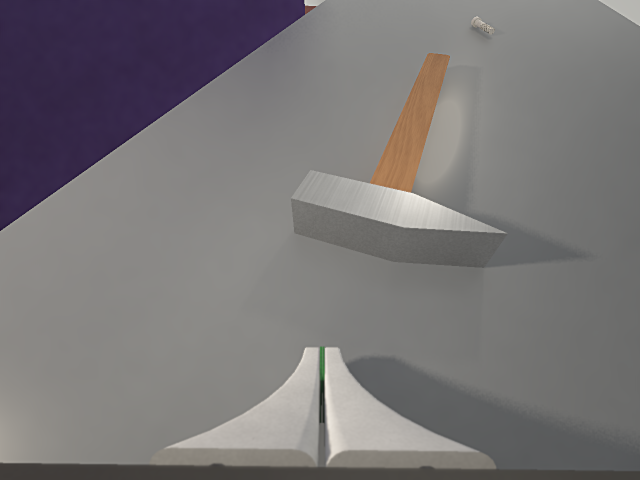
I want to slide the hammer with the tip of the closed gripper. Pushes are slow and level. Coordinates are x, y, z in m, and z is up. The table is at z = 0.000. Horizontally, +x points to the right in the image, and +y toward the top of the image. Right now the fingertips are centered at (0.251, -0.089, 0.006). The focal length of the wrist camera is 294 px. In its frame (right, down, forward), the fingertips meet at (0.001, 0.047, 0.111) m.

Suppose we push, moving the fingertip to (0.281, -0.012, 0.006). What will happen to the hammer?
It slides along with almost no turn.

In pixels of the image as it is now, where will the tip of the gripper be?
(375, 221)

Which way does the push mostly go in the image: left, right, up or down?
up

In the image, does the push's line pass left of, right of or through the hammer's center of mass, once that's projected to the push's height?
Through it

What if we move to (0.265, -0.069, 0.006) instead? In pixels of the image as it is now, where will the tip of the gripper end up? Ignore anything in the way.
(355, 316)
